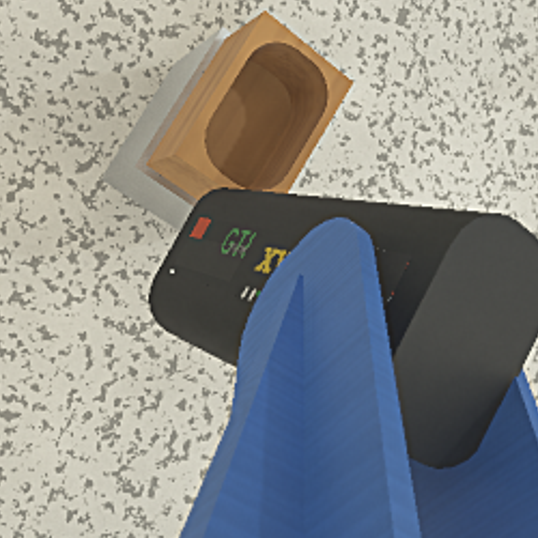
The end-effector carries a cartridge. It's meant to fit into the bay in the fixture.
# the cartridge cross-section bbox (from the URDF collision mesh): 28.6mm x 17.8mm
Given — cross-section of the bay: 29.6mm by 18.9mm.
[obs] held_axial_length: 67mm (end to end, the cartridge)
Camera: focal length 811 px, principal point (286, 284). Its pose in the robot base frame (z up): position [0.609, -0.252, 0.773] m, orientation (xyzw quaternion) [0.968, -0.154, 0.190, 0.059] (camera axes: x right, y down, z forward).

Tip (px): (213, 266)
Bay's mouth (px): (268, 116)
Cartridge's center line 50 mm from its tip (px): (379, 314)
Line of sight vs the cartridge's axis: 26°
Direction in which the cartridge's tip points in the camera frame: [-0.50, -0.14, 0.85]
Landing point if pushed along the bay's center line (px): (197, 264)

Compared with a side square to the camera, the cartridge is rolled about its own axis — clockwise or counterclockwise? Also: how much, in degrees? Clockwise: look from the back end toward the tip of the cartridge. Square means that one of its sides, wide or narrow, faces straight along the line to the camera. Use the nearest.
Clockwise, 14°

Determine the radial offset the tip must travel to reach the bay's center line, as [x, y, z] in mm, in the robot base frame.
[22.4, 23.1, 0.0]

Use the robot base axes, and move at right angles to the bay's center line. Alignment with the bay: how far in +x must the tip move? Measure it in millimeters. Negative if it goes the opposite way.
22.4

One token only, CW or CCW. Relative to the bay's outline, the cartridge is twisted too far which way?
CCW

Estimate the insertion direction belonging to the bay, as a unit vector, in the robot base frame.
[0.00, 0.00, -1.00]

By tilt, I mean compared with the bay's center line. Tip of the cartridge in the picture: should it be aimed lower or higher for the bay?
lower

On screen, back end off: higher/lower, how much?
Lower, 6°

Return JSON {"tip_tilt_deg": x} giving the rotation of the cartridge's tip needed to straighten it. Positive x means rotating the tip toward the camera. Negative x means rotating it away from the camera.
{"tip_tilt_deg": -7}

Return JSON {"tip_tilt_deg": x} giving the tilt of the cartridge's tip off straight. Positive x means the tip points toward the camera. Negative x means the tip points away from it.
{"tip_tilt_deg": 7}

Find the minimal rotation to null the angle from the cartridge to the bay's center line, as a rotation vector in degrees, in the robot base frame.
[-7, -6, 0]

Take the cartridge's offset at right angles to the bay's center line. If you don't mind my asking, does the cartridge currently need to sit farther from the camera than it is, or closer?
farther
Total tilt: 9°
